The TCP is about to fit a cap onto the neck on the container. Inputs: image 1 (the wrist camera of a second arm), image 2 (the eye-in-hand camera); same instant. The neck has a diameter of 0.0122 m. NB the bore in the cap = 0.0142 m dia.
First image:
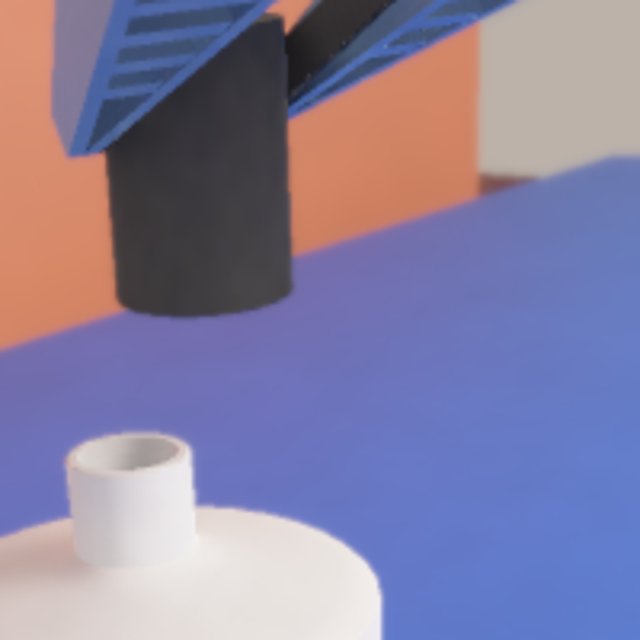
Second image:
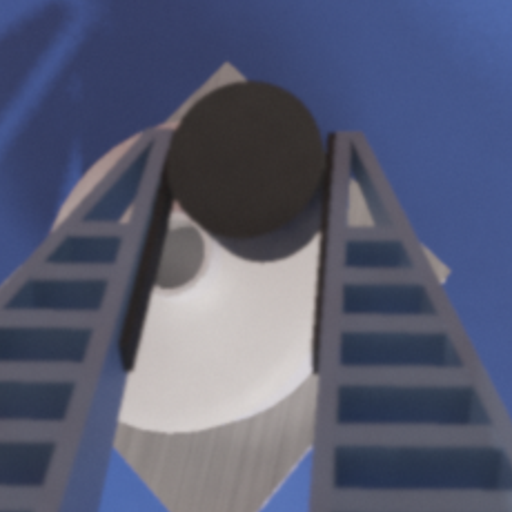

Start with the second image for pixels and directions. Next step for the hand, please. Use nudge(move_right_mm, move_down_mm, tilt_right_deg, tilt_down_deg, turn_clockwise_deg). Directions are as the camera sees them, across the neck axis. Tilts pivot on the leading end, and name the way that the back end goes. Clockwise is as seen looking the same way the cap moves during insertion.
nudge(-15.0, 6.6, 0, 0, 0)
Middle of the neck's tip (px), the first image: (127, 452)
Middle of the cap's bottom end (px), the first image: (204, 295)
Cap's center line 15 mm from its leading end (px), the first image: (196, 147)
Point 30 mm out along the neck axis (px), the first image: (100, 141)
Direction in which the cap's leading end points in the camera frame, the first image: [0.08, 0.92, 0.37]
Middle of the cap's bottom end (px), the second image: (267, 195)
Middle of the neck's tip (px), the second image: (171, 253)
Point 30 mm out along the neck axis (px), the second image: (125, 224)
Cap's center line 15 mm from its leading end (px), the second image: (256, 175)
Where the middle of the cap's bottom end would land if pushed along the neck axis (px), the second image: (274, 208)
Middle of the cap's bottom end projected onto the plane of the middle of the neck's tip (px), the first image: (211, 403)
